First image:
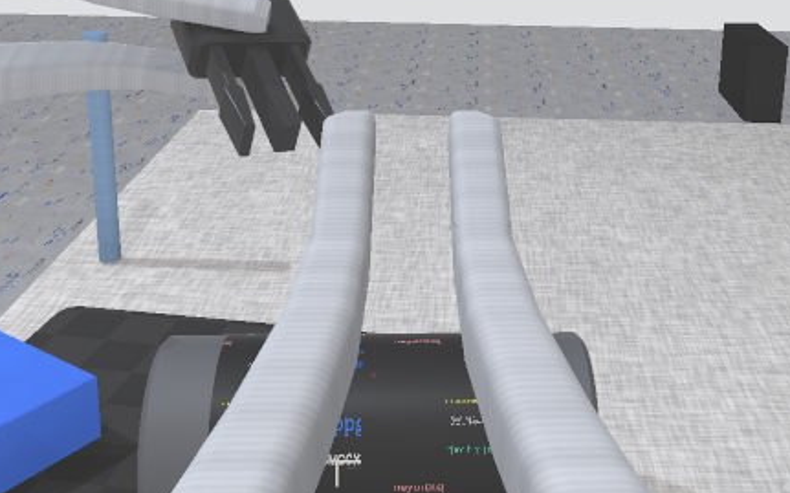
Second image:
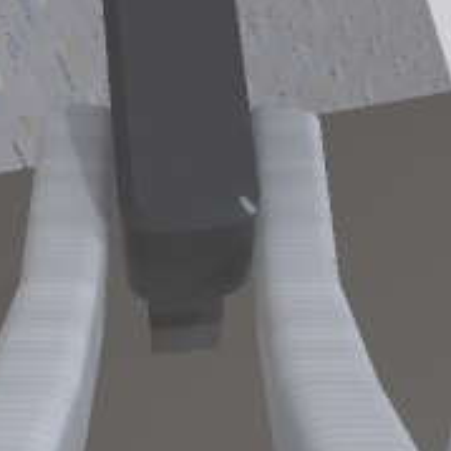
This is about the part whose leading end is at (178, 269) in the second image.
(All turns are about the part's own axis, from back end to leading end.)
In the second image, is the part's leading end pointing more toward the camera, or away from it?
Away
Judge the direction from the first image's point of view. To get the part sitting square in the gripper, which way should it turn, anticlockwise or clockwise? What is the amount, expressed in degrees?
Anticlockwise, 5°
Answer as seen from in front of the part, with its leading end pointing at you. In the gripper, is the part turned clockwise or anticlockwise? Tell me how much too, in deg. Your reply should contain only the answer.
Clockwise, 5°
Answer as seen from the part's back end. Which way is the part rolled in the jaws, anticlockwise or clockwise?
Anticlockwise
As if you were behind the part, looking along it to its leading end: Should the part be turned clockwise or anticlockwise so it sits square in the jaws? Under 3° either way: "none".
Clockwise
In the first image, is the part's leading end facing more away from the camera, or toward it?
Toward
